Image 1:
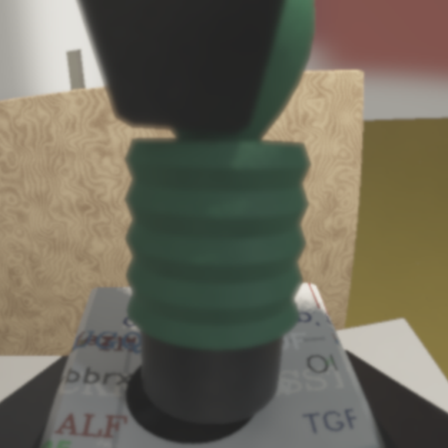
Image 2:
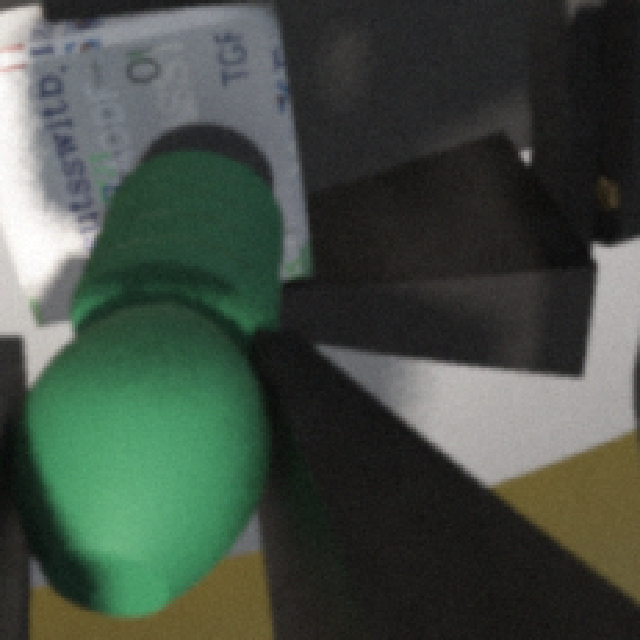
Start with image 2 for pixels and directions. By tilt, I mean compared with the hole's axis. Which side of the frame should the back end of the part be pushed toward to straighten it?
Right

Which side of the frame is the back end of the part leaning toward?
Left

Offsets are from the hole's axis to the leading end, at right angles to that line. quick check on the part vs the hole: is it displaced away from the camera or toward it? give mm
toward the camera, 2.3 mm

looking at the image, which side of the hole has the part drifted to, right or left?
right

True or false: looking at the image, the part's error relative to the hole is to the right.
True

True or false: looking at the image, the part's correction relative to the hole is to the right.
False
